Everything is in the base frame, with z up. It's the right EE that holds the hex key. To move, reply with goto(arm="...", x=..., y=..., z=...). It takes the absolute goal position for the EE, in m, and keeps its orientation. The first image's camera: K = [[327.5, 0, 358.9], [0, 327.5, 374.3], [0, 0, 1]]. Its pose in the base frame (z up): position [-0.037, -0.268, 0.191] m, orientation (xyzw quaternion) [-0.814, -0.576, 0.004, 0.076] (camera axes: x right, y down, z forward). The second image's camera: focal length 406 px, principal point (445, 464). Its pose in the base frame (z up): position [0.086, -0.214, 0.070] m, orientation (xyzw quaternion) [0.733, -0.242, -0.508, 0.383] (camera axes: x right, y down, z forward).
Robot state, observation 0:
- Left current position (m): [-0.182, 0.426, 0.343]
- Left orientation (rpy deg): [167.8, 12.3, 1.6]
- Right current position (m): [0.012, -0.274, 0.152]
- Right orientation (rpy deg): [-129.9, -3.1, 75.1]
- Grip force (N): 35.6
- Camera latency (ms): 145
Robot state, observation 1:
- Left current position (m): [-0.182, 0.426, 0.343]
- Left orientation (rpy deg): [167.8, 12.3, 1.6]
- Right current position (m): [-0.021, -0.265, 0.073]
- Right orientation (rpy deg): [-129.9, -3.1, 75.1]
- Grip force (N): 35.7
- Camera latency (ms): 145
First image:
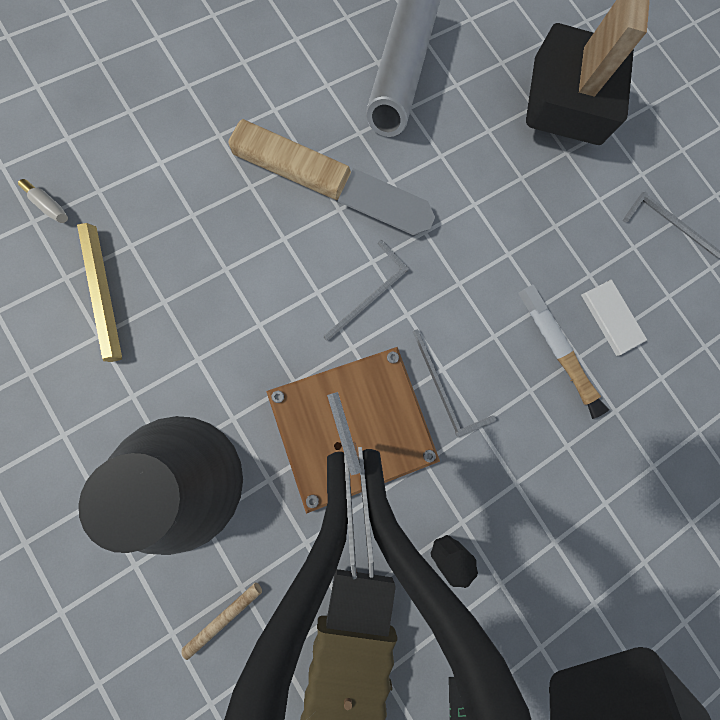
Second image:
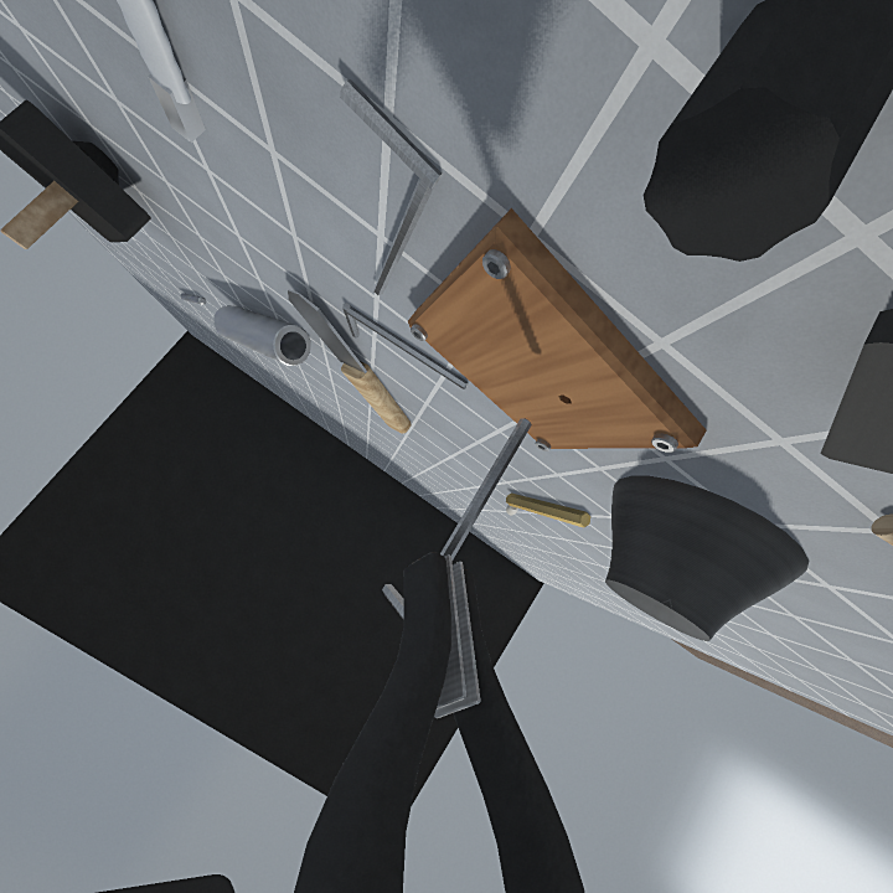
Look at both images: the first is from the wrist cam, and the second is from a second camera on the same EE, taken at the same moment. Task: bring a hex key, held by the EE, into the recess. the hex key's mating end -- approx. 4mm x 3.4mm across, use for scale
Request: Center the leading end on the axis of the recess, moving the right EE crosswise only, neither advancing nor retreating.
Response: goto(arm="right", x=-0.022, y=-0.272, z=0.073)
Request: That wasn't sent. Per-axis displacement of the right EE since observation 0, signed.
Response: [-0.033, 0.009, -0.079]
